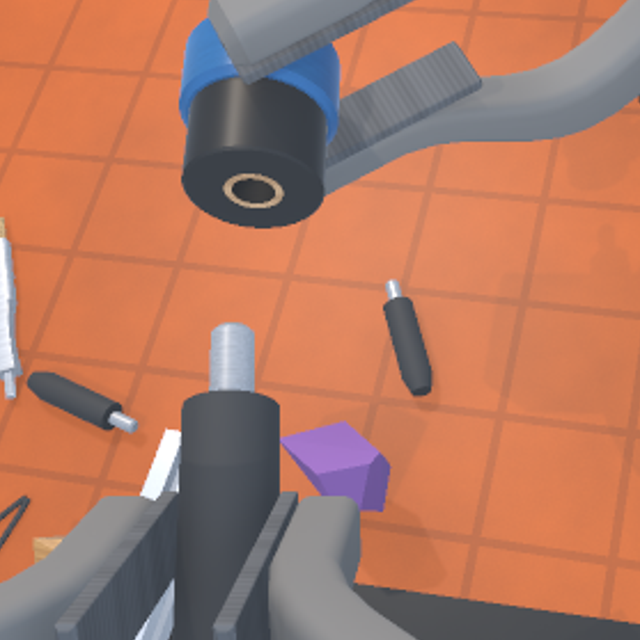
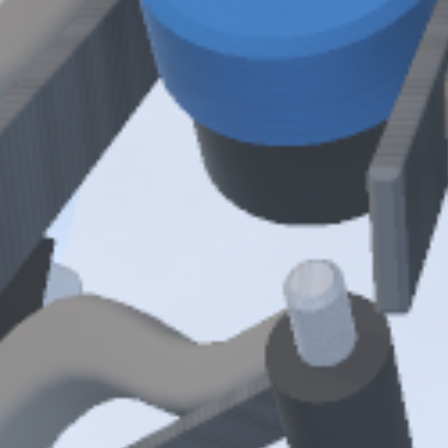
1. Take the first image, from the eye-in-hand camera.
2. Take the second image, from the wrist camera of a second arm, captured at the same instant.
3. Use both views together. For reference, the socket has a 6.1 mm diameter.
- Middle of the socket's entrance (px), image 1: (253, 191)
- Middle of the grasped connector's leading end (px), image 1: (233, 328)
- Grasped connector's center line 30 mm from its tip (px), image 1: (228, 557)
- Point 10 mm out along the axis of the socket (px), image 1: (248, 252)
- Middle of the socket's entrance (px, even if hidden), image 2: (324, 125)
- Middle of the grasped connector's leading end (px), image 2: (312, 279)
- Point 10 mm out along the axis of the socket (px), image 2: (336, 195)
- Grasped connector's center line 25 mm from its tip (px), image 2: (346, 421)
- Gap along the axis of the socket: 23.6 mm
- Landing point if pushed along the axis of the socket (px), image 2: (282, 124)
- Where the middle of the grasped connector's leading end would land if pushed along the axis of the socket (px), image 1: (245, 176)

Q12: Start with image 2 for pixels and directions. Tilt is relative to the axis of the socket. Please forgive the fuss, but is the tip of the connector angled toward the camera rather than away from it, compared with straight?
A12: No

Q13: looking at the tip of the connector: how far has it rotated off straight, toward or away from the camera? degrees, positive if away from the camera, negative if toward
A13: +3°

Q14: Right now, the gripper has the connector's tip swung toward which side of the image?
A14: Left

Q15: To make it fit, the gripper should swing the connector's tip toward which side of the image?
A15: Right
